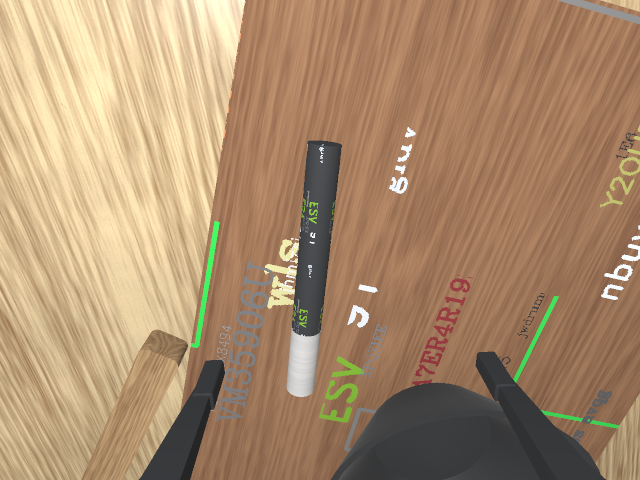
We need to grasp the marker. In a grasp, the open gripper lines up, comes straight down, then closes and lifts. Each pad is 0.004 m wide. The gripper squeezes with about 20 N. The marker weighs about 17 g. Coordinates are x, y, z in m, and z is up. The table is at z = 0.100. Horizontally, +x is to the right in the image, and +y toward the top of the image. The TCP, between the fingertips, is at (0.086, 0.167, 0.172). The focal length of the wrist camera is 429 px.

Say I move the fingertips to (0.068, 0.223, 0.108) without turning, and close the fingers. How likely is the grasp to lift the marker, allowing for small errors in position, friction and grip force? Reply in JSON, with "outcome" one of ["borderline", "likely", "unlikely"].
{"outcome": "borderline"}
